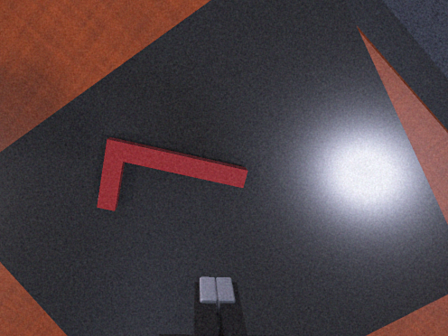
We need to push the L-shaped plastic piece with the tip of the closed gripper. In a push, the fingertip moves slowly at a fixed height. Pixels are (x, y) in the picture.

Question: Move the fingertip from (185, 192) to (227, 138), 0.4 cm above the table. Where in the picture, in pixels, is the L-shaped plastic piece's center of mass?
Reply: (158, 168)

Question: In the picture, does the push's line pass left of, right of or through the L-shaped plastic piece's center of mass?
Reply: Right of it

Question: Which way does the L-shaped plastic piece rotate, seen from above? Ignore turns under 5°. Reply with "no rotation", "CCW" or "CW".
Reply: CCW
